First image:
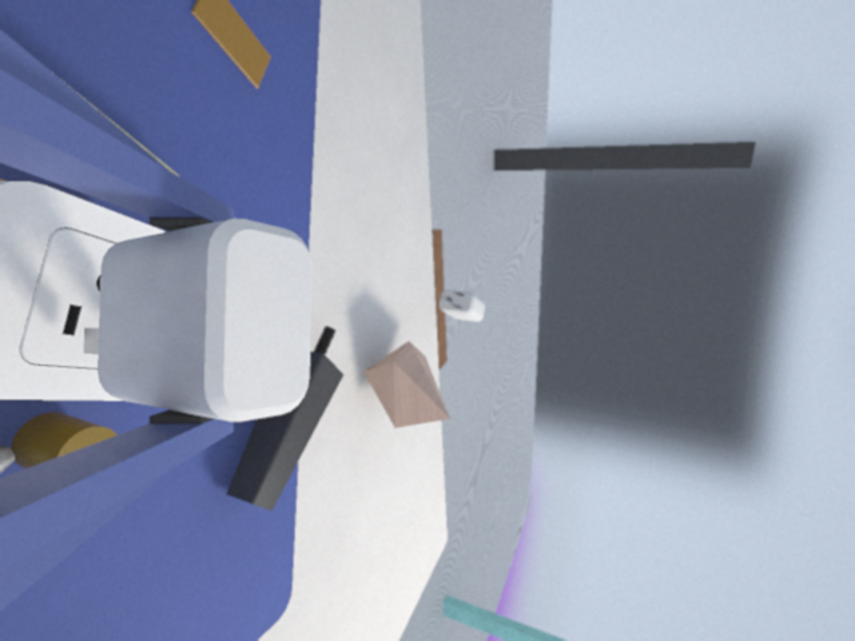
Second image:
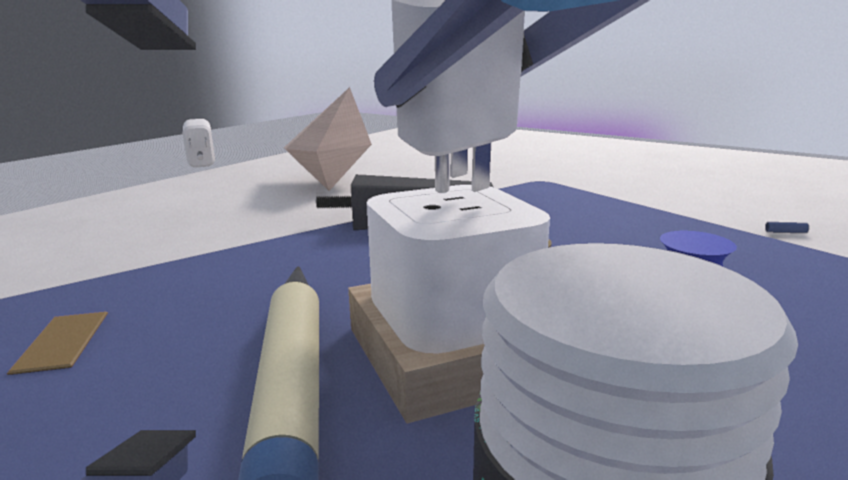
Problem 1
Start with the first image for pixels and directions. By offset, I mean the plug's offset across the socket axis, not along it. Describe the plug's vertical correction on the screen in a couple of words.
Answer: Move it up
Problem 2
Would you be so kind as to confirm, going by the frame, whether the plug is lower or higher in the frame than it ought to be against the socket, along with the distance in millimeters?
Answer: Lower, 3.4 mm
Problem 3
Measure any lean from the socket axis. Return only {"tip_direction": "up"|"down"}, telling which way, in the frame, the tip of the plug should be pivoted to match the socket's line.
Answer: {"tip_direction": "up"}
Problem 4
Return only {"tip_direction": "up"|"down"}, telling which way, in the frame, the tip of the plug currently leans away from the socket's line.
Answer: {"tip_direction": "down"}
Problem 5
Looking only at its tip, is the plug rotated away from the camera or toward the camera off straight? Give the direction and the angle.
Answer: Away from the camera, 11°
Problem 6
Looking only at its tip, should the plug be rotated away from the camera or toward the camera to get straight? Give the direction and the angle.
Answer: Toward the camera, 11°
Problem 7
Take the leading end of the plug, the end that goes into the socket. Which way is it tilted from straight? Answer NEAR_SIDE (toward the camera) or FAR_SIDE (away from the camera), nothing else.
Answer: FAR_SIDE
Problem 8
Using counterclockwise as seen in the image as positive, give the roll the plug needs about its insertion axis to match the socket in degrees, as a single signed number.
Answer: -9
